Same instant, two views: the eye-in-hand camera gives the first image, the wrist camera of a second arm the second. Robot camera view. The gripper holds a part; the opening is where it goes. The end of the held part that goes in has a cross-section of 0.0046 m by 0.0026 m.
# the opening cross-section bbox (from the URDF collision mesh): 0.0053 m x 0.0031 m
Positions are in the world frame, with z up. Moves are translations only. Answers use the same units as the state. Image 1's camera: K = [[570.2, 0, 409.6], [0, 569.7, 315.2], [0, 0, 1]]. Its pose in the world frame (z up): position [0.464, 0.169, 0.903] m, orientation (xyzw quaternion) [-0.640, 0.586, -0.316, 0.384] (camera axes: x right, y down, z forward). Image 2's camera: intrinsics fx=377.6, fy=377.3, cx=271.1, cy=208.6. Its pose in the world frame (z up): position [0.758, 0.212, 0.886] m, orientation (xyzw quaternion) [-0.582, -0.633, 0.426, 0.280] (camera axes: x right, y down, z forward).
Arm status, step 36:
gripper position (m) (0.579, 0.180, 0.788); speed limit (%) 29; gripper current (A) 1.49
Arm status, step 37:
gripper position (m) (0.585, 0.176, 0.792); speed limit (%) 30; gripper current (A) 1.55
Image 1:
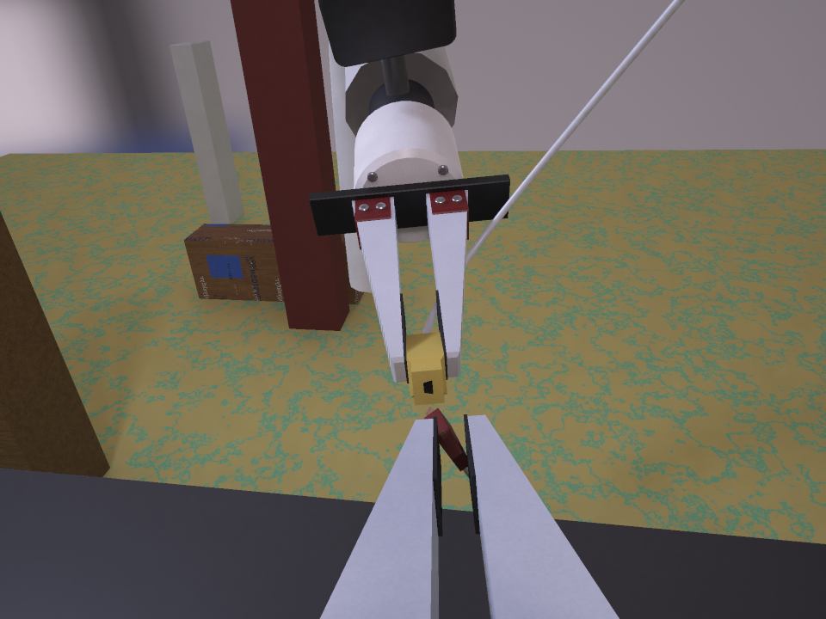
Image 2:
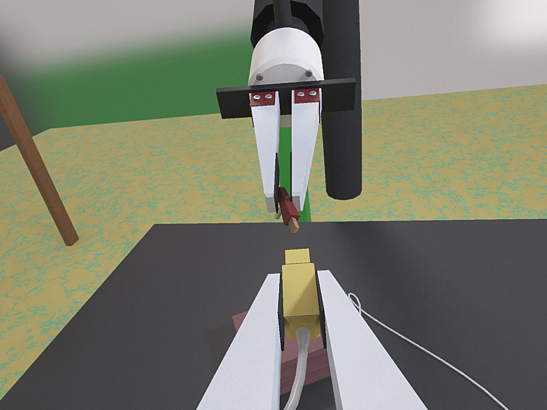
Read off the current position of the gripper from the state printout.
(0.585, 0.176, 0.792)
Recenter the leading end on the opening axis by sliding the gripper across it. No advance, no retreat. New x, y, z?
(0.585, 0.176, 0.792)
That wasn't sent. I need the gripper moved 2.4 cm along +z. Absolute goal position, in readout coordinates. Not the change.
(0.585, 0.176, 0.816)
